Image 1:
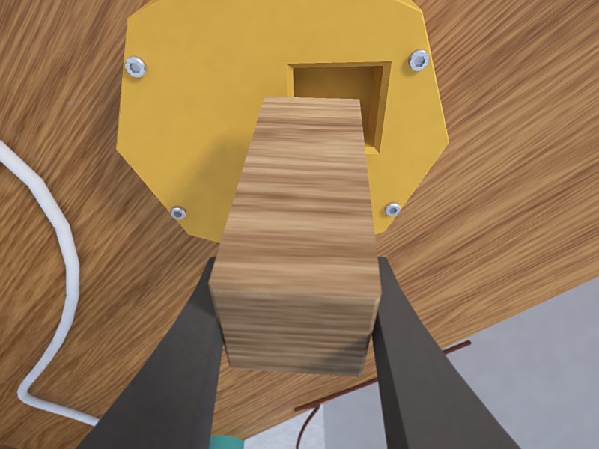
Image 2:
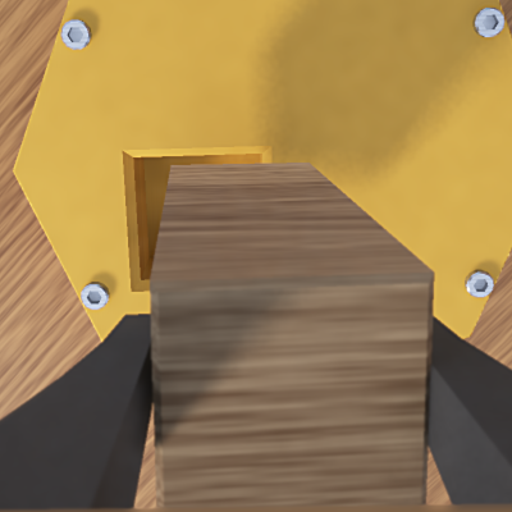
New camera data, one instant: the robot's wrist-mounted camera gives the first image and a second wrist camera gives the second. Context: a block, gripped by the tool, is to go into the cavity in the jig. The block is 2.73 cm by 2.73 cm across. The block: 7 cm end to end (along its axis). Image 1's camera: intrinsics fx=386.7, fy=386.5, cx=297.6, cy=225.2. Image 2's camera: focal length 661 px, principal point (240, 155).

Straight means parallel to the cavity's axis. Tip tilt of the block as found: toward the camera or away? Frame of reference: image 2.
As found, the tip is tilted 2° away from the camera.

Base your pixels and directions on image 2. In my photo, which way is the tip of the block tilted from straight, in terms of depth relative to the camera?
Away from the camera

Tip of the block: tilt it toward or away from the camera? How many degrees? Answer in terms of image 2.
Toward, 2°

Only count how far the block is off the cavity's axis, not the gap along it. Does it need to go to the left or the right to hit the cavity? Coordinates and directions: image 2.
left

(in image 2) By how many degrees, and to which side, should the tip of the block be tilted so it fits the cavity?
4° to the right

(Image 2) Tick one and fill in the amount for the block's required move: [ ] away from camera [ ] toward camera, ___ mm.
Away from camera, 2.8 mm
